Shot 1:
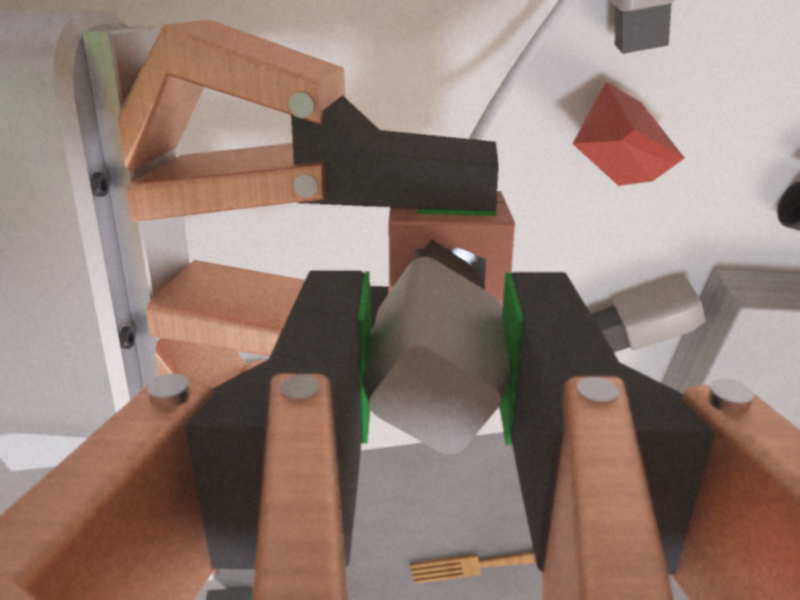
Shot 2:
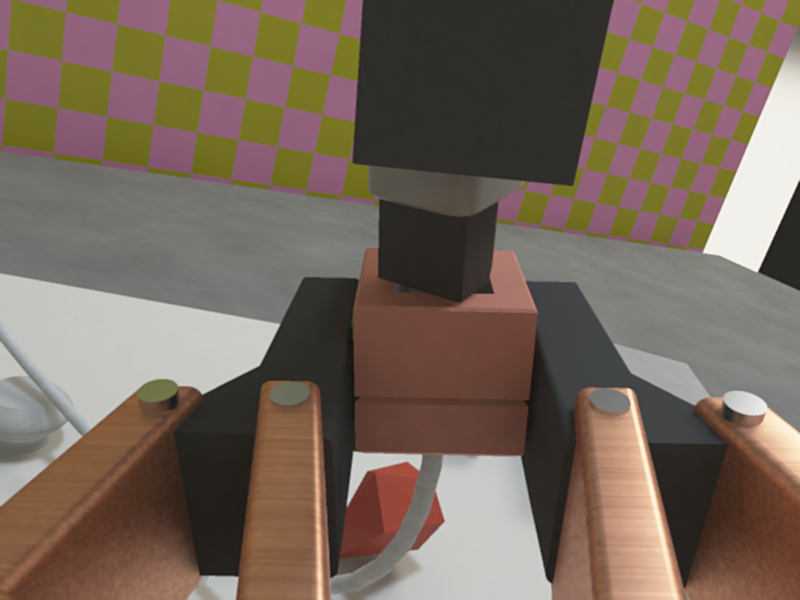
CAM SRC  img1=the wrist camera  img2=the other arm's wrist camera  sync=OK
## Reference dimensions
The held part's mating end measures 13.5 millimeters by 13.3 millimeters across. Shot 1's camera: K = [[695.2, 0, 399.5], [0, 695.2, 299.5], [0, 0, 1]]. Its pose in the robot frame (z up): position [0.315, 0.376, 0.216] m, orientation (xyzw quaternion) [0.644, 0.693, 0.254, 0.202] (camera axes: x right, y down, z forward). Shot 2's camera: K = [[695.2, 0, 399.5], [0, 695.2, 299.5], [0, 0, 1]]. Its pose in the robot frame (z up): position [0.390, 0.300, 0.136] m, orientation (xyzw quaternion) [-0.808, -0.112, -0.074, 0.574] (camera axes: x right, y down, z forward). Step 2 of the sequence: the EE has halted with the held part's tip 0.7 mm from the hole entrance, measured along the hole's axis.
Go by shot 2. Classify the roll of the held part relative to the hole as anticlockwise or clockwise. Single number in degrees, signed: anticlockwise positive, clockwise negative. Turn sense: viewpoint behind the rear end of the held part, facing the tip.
-32
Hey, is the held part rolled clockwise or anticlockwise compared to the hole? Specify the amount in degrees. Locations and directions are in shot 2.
32° clockwise
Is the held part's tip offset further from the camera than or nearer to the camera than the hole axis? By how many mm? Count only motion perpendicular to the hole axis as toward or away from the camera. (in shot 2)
1.8 mm nearer
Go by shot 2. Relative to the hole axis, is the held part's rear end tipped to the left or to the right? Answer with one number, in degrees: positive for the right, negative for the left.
1
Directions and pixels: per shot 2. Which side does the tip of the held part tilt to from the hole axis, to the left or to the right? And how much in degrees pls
1° left
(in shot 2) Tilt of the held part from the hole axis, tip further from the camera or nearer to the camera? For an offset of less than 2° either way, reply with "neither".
further
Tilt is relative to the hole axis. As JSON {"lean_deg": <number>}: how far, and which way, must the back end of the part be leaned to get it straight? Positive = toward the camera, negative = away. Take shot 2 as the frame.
{"lean_deg": -3}
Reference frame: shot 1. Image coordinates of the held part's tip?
(441, 283)
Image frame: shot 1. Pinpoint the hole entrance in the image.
(449, 282)
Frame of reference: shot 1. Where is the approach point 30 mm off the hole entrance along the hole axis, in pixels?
(459, 355)
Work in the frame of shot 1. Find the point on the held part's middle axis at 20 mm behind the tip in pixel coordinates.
(438, 330)
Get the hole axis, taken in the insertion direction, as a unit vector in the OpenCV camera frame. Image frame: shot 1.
[0.02, -0.41, 0.91]
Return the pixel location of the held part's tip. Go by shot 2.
(442, 274)
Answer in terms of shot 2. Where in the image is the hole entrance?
(442, 275)
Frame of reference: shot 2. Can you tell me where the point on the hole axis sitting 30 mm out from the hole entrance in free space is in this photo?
(450, 60)
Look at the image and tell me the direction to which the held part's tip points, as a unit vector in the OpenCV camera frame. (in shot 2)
[-0.03, 0.89, 0.45]
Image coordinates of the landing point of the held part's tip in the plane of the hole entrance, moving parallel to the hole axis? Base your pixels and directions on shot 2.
(442, 279)
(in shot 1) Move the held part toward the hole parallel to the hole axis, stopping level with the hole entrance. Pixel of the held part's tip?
(440, 281)
